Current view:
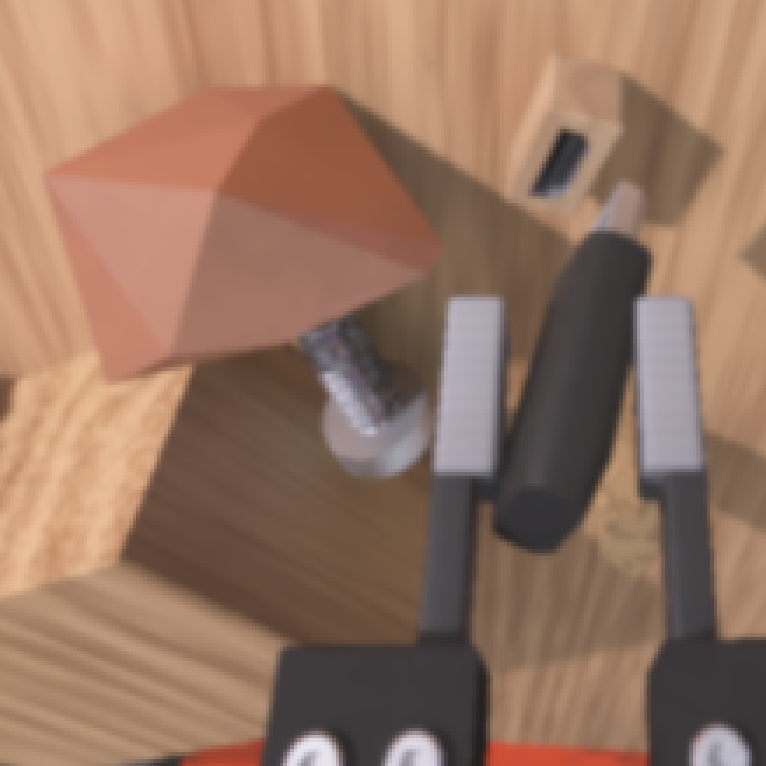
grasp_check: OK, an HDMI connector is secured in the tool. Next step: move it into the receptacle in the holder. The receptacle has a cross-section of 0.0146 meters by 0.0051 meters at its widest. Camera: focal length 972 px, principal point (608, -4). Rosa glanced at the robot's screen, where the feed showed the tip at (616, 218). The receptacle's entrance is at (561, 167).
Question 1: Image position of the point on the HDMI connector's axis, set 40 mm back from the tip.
(540, 509)
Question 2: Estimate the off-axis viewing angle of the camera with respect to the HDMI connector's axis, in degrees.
47°
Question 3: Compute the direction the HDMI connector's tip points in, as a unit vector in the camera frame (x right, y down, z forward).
[0.20, -0.54, 0.82]
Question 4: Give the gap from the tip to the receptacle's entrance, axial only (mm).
6.5 mm
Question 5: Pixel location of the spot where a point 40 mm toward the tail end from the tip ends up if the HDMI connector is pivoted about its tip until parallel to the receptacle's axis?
(610, 532)
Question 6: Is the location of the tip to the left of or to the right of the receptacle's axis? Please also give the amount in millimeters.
right, 7.9 mm
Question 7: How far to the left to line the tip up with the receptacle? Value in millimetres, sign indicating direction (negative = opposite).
7.9
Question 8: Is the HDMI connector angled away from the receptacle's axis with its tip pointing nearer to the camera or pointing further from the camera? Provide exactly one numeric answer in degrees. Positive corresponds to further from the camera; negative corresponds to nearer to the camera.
4
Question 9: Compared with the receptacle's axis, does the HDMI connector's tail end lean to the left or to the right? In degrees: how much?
left, 10°
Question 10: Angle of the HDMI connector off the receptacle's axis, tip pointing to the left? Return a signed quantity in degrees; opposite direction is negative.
-10
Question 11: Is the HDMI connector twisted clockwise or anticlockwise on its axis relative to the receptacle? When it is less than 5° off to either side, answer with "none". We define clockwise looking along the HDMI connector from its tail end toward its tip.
none
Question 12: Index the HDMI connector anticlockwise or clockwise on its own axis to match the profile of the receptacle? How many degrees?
anticlockwise, 3°
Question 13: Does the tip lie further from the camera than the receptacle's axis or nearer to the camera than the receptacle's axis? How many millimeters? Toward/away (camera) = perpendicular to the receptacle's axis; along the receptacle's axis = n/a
further, 2.3 mm
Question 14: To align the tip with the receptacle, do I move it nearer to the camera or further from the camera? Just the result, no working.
nearer
